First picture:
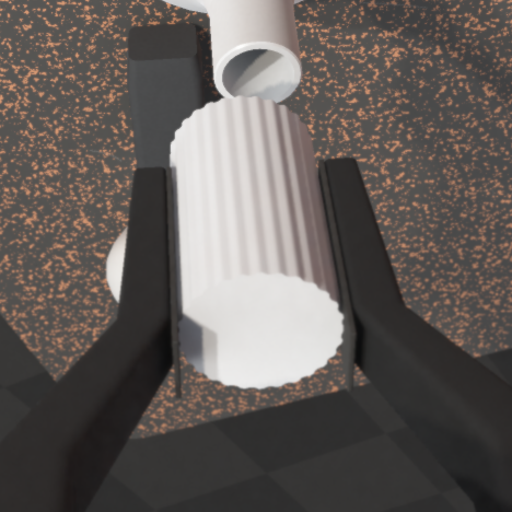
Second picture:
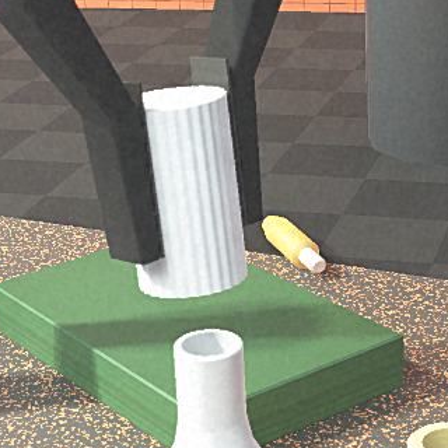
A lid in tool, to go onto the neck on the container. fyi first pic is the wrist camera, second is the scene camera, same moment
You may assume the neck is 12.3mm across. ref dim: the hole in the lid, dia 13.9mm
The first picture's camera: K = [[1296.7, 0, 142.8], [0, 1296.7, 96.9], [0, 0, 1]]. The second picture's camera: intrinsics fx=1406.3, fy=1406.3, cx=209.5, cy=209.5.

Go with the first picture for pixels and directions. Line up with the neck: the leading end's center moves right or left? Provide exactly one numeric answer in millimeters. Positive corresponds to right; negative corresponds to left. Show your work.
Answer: Leading end at [241, 152], neck at [258, 76]
Gap along the axis ≈ 13.9 mm
Pushed straight on, it lands at [235, 82]
Its miss has a component of 23.6 px left
Scale that way ≈ 7.2 px/mm
Offset = 23.6 / 7.2 = 3.3 mm
So: 3.3
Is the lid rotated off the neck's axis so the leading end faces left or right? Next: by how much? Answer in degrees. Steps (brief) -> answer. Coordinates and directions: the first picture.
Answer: Leading end at [241, 152]
30 mm back along its center line: [259, 320]
If it were straight, that would be at [257, 339]
The difference has a component of 3.8 px right
At about 8.79 px/mm, that's 3.8 / 8.79 = 0.4 mm
Its rear end leans asin(0.4 / 30) = 1° that way, so its leading end points left
So: Left, 1°
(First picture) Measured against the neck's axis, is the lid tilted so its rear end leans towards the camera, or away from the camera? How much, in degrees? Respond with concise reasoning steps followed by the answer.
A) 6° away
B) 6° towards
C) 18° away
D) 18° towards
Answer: Leading end at [241, 152]
30 mm back along its center line: [259, 320]
If it were straight, that would be at [257, 339]
The difference has a component of 17.2 px towards the camera
At about 5.32 px/mm, that's 17.2 / 5.32 = 3.2 mm
Its rear end leans asin(3.2 / 30) = 6° that way, so its leading end points away from the camera
So: B
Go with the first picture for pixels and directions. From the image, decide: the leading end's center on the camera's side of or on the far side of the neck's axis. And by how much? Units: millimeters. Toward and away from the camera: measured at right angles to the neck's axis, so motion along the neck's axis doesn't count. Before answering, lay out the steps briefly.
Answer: The first picture: leading end at [241, 152], neck at [258, 76]
The second picture: leading end at [193, 279], neck at [208, 343]
Let g be the gap along the axis, d the offset away from the first picture's camera, and s the offset to the right in the first picture
s ≈ -3.3 mm
In the first picture it looks 9.8 mm out along the axis: 0.67 g + 0.74 d + 0.01 s = 9.8
In the second picture it looks 11.2 mm out along the axis: 0.9 g - 0.31 d + 0.31 s = 11.2
Solving: g = 13.8 mm, d = 0.8 mm
So: Far side, 0.8 mm
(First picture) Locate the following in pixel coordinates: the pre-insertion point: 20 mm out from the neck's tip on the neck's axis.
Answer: [269, 181]
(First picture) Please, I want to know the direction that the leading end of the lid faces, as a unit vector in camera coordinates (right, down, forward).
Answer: [-0.01, -0.60, 0.80]
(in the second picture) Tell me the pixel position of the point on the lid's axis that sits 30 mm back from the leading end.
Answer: [171, 109]
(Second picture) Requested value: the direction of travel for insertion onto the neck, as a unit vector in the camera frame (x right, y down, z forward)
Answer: [0.05, 0.94, 0.35]
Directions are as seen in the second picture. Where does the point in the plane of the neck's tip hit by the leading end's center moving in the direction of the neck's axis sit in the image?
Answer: [198, 351]
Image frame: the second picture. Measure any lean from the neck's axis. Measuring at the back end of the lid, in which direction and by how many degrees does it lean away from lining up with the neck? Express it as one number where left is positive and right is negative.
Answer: +4°
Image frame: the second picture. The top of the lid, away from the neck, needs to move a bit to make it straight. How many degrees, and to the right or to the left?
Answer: 4° to the right
